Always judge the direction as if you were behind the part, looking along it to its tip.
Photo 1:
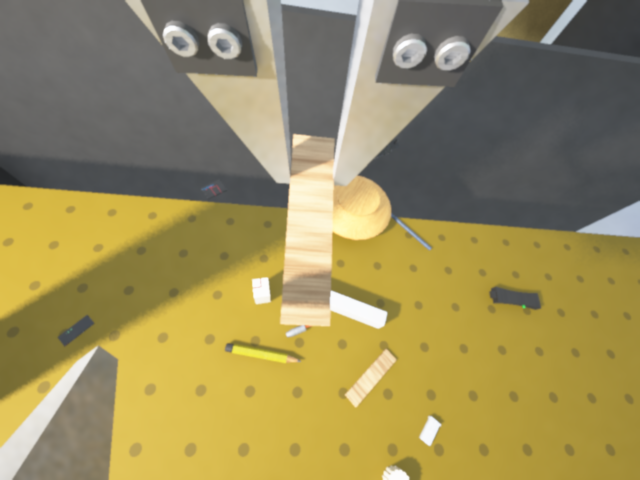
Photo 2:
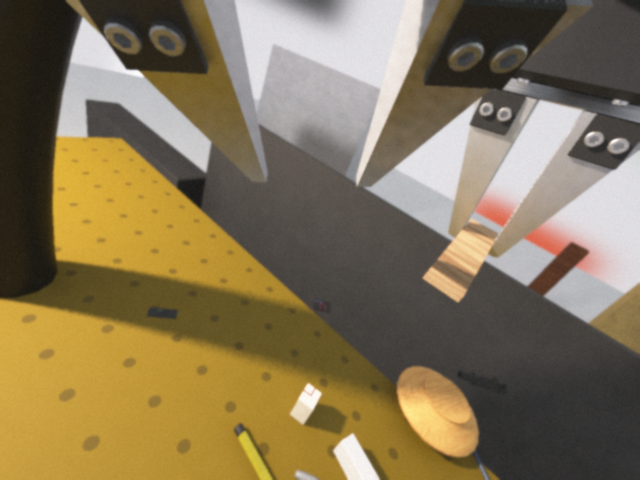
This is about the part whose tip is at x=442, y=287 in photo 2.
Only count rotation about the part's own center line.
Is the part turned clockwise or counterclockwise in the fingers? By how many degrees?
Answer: counterclockwise, 4.5°
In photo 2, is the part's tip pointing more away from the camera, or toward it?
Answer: toward
